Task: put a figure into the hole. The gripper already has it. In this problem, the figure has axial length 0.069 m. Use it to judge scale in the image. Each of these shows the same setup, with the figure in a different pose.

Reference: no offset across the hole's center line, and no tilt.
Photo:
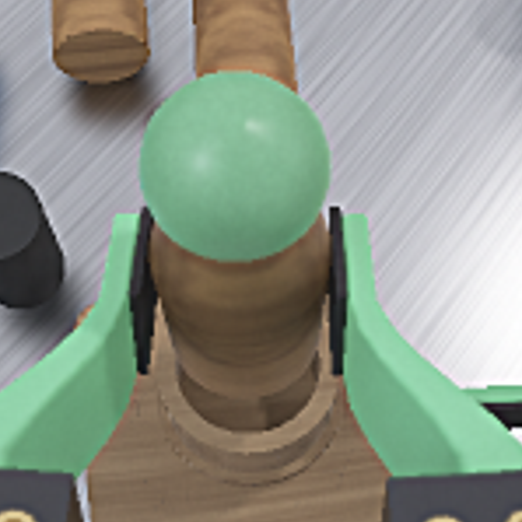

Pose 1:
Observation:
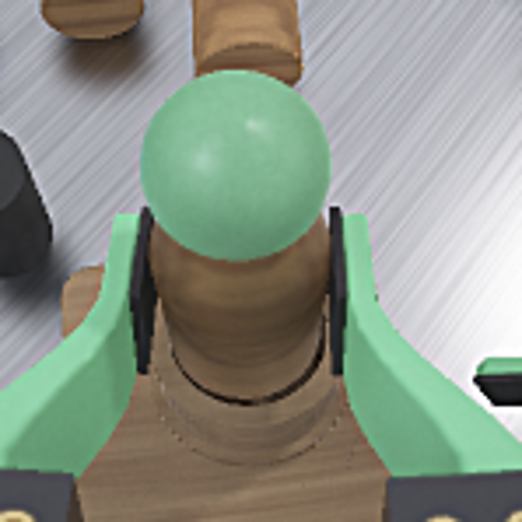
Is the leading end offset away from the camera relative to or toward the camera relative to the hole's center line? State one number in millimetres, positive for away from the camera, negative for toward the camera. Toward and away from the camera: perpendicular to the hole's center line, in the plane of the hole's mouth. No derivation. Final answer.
0
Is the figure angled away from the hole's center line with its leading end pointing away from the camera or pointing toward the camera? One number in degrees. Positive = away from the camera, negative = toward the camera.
0
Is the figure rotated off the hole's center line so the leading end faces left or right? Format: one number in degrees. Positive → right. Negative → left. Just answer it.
0

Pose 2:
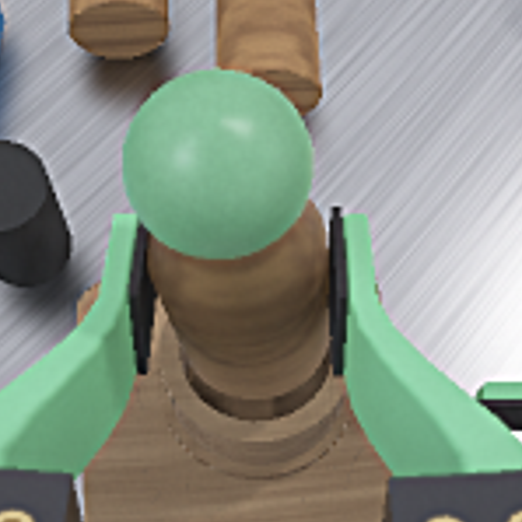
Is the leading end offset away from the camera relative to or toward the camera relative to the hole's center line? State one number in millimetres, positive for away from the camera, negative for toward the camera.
0
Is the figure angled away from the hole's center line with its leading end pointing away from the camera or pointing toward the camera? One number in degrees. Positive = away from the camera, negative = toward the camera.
0
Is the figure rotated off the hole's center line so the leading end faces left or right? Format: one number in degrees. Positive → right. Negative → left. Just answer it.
4

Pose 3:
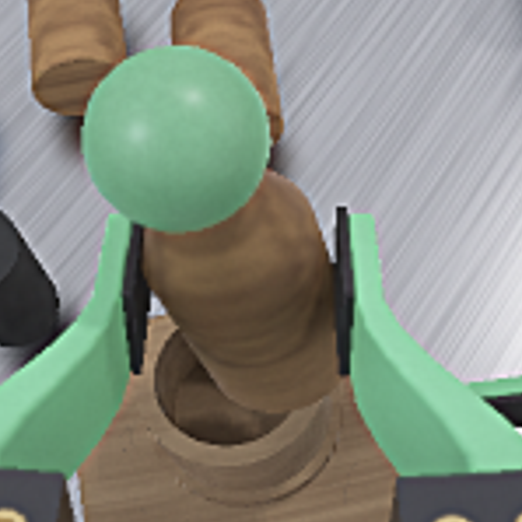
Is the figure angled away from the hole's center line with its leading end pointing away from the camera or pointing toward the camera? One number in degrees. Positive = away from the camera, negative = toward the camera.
-5
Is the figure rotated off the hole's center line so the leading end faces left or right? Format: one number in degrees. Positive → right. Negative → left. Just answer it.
5

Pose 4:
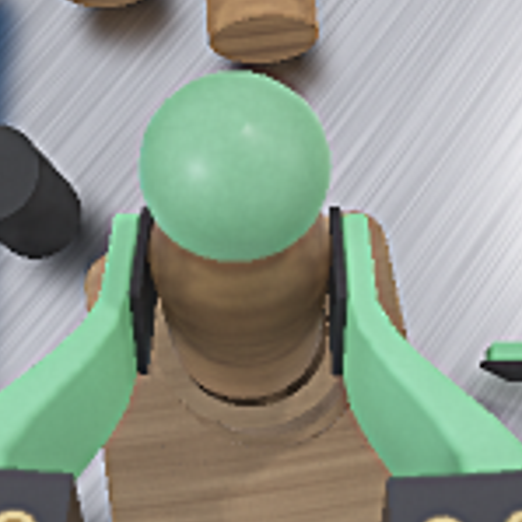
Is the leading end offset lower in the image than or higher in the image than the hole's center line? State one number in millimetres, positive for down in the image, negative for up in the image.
1
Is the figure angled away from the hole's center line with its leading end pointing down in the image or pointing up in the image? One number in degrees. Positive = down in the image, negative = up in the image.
8
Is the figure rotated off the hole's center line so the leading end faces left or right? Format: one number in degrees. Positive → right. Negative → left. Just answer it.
-7

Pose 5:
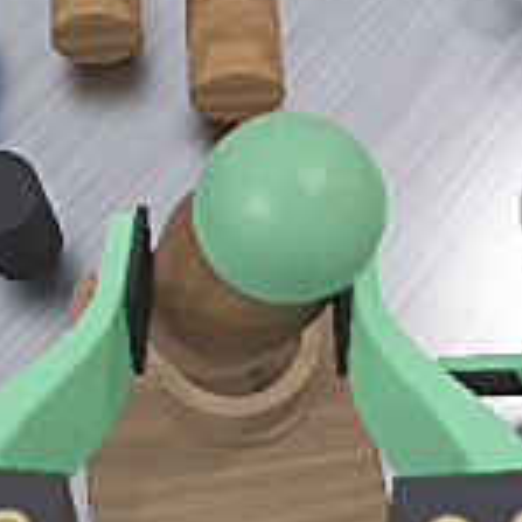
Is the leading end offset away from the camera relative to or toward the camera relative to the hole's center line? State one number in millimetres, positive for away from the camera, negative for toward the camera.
-4
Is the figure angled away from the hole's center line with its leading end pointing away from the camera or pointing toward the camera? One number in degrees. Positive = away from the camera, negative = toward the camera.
8
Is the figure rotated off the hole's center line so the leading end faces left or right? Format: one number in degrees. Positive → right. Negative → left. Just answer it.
-10

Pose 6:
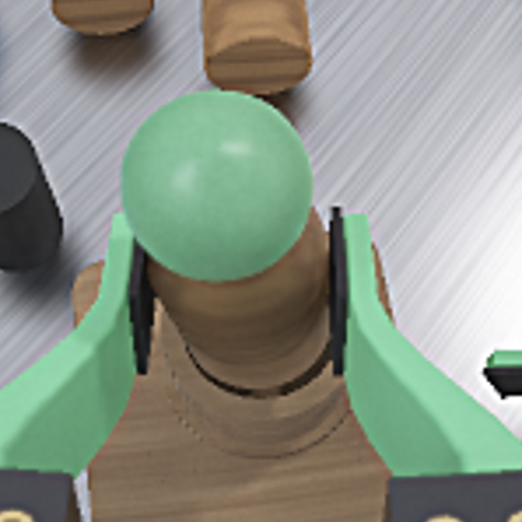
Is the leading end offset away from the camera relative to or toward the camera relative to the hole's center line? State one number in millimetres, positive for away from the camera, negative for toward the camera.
0
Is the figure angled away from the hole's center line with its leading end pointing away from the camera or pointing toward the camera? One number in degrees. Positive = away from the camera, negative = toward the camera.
3
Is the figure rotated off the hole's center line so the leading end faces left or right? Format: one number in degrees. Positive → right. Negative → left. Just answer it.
4

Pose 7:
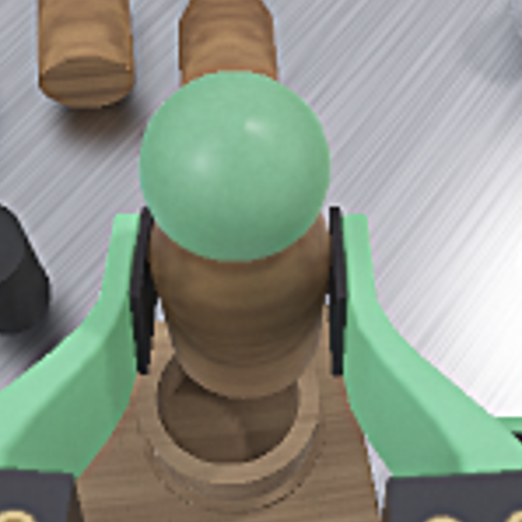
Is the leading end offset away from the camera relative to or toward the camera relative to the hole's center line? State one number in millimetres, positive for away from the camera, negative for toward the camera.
5
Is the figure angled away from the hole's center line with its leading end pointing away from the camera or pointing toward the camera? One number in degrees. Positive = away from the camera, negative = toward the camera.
0
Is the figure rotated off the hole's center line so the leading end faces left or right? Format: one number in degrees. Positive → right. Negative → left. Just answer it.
0
